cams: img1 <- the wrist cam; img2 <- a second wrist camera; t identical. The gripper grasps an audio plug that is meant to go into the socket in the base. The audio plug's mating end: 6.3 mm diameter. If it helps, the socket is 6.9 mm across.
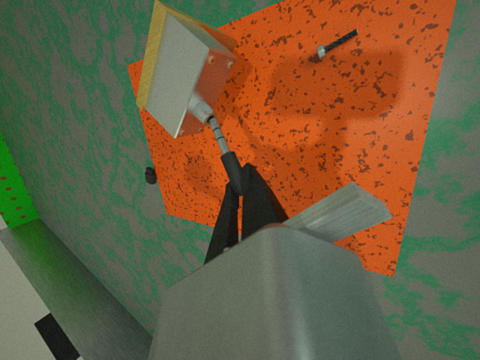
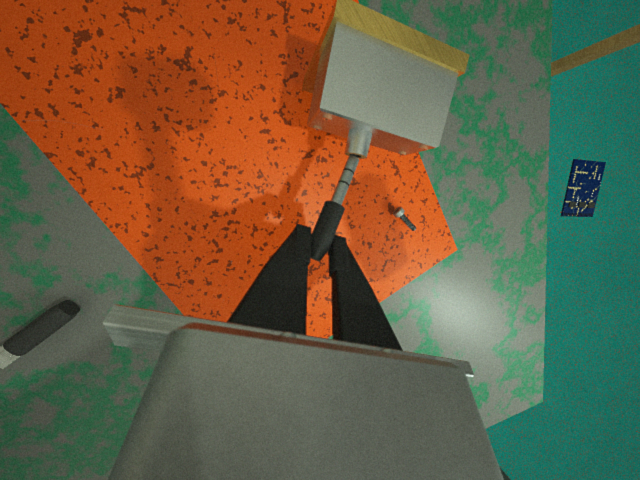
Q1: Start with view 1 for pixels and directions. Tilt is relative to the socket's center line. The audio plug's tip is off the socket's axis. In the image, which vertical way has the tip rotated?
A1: Up
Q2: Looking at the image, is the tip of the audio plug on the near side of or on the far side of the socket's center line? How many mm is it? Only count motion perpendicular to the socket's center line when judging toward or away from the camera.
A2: Far side, 1.0 mm
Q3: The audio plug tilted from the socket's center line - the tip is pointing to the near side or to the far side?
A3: Far side
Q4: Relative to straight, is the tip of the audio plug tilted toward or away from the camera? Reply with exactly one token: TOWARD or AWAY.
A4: AWAY
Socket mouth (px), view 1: [210, 119]
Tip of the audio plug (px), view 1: [212, 119]
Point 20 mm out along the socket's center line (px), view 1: [229, 137]
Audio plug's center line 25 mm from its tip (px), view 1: [225, 149]
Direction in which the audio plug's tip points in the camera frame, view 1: [-0.39, -0.90, 0.21]
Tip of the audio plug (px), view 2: [354, 157]
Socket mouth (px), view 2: [355, 155]
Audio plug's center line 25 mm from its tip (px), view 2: [338, 197]
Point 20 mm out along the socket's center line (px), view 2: [347, 192]
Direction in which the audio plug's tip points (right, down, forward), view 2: [0.37, -0.91, 0.19]
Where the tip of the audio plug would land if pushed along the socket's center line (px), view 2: [354, 155]
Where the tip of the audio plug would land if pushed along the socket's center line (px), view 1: [211, 119]
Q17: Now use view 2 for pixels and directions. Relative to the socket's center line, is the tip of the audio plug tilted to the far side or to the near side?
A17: Far side
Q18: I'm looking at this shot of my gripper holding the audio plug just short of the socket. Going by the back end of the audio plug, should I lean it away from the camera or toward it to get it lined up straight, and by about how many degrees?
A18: Away from the camera, 20°
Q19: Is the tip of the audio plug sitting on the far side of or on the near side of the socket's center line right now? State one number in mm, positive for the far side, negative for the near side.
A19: 1.1
